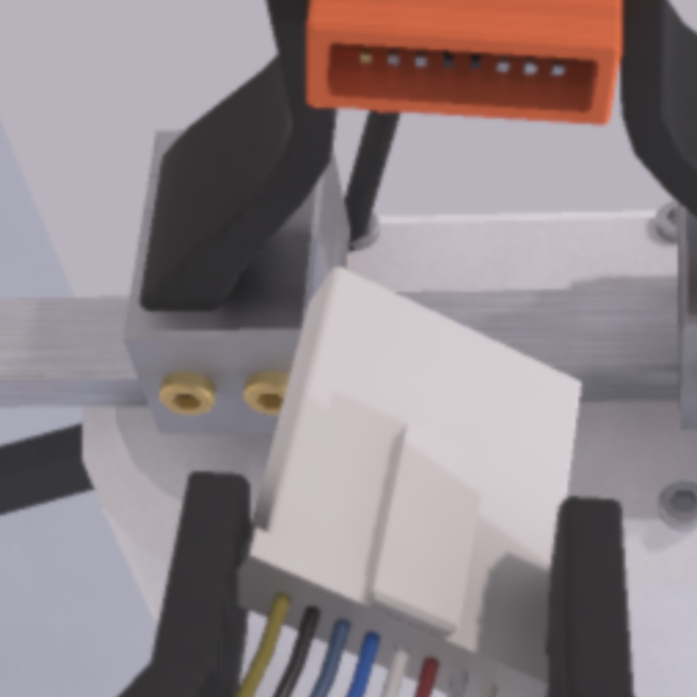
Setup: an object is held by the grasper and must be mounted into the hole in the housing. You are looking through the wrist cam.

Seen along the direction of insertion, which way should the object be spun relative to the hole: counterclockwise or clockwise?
It should be spun counterclockwise.
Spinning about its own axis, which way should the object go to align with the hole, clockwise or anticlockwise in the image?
It should go anticlockwise.
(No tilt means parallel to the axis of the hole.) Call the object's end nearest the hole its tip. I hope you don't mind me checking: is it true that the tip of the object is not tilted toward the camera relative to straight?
Yes
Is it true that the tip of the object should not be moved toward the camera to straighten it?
No
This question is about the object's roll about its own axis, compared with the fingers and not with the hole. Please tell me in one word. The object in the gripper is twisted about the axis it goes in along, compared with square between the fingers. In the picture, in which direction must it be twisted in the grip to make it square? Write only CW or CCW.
CCW
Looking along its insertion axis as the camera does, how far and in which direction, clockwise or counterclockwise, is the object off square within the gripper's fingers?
It's 25° clockwise off square in the fingers.
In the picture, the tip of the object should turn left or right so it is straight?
left
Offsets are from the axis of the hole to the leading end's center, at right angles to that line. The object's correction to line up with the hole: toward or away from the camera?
Toward
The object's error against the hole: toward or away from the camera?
Away
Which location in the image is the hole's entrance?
[460, 78]
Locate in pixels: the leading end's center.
[446, 341]
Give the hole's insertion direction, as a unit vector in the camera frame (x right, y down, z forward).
[0.06, -0.78, 0.62]
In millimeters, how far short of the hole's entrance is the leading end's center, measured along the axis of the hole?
20.4 mm
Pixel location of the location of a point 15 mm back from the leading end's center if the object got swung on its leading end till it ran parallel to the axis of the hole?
[437, 516]
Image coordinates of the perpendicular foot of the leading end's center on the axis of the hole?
[449, 282]
